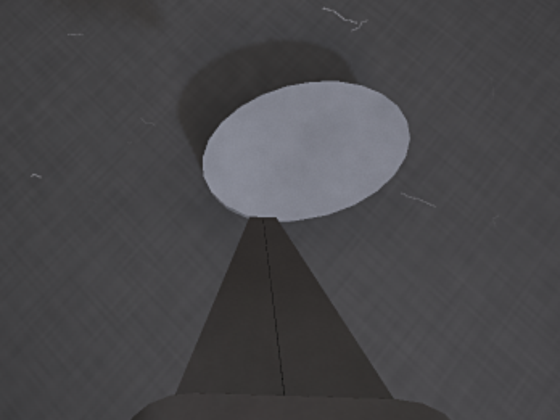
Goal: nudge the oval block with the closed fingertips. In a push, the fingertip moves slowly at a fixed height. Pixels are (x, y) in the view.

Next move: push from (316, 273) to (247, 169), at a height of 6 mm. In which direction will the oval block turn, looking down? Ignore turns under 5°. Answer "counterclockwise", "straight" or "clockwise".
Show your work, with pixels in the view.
In the view, it goes mostly up.
The center of mass is at (301, 153). Projected to the push's height, it's at (298, 157).
The push's line passes left of the center of mass.
Pushing up, left of the center of mass, turns it clockwise.
Answer: clockwise
